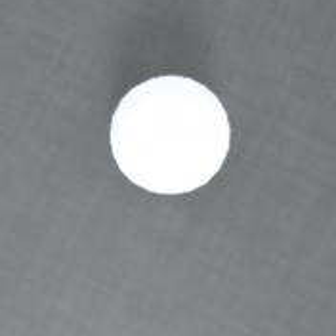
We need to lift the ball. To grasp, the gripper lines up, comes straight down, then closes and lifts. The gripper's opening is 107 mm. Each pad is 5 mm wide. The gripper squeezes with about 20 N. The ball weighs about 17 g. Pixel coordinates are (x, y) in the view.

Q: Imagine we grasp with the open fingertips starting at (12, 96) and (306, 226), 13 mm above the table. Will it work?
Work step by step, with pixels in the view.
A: Way in: clear.
The fingers overlap it by 24 mm from their tips.
Width at the pads: 36 mm
Once gripped, the pads press on it about 15° from head-on.
Weight: about 17 g
Center of mass: (168, 135), 8 mm horizontally from the middle of where it's gripped
The pads can hold that.
Answer: Yes.
